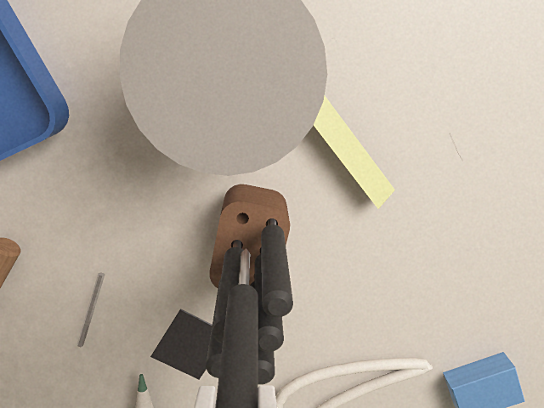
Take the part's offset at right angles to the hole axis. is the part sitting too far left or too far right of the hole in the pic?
too far right
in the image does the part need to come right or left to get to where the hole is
left
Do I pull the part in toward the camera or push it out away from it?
Pull it in toward the camera, 4.1 mm.
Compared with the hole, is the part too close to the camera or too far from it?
Too far
